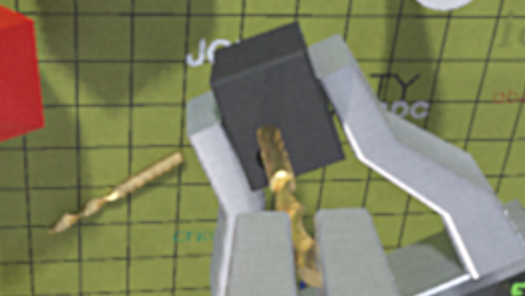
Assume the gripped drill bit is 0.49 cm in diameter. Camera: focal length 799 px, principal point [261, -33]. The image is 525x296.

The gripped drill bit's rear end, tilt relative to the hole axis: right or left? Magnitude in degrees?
right, 5.0°
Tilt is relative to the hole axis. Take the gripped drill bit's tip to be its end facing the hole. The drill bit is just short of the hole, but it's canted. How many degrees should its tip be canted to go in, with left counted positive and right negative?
-5.0°
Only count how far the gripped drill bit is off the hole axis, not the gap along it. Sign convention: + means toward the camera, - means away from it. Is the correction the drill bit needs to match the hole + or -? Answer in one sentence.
The correction is -.
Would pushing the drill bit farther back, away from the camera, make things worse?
No
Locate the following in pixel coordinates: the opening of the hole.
[268, 158]
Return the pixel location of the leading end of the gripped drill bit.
[268, 134]
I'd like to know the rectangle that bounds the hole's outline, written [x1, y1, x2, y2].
[255, 146, 281, 170]
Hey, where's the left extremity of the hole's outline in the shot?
[255, 159]
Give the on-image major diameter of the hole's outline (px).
25 px
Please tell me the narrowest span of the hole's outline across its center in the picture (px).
24 px
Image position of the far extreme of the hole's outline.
[269, 170]
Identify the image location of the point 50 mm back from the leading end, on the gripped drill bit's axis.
[303, 252]
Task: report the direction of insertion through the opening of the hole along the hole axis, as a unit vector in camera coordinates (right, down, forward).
[-0.02, -0.16, 0.99]
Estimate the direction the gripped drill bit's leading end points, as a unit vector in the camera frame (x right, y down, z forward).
[-0.10, -0.18, 0.98]
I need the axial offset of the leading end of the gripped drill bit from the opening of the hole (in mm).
0.6 mm
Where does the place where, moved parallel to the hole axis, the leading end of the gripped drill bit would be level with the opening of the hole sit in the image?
[268, 133]
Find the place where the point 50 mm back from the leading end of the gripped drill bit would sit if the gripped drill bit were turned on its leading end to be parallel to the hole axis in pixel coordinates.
[275, 248]
